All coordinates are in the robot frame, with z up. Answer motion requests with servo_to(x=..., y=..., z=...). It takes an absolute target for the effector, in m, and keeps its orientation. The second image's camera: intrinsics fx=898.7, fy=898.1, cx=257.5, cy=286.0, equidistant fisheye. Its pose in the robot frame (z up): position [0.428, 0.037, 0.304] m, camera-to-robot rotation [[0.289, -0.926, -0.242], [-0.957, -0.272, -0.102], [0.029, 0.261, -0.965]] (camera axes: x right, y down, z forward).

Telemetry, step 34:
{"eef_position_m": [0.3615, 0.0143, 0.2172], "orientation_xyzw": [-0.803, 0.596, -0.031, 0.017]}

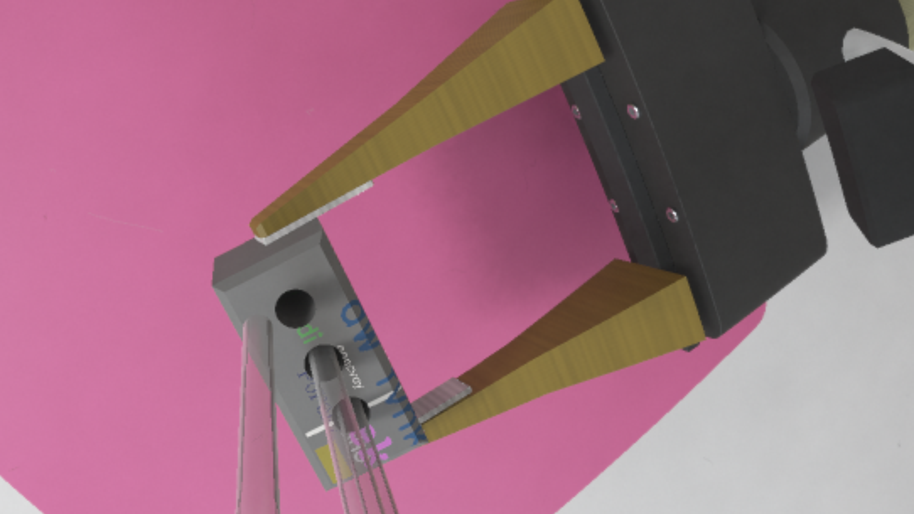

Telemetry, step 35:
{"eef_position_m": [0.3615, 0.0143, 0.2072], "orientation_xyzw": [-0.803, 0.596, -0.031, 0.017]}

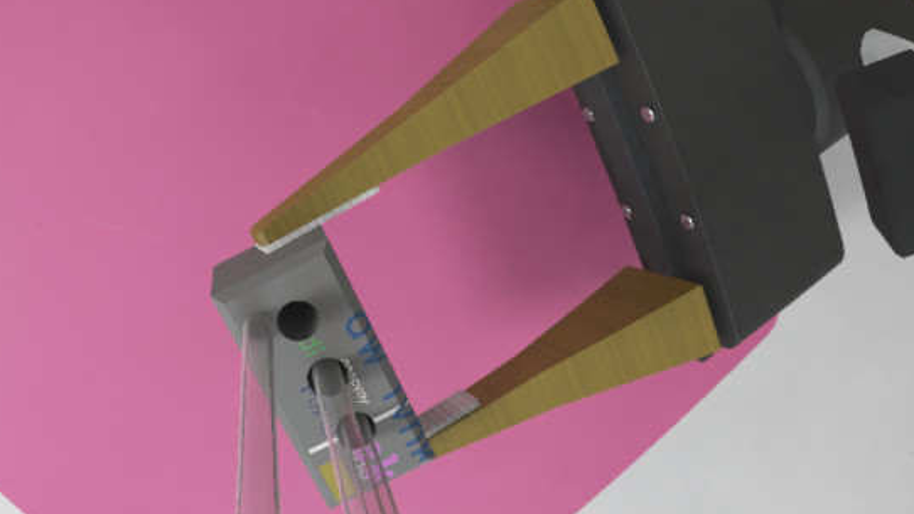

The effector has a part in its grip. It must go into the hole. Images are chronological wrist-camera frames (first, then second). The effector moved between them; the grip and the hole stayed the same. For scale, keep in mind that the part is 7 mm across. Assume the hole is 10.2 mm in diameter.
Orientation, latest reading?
[-0.803, 0.596, -0.031, 0.017]
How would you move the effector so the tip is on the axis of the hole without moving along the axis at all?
servo_to(x=0.3658, y=0.0056, z=0.2072)
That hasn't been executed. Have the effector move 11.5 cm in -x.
servo_to(x=0.2465, y=0.0143, z=0.2072)
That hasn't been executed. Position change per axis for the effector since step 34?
[0.0000, 0.0000, -0.0100]
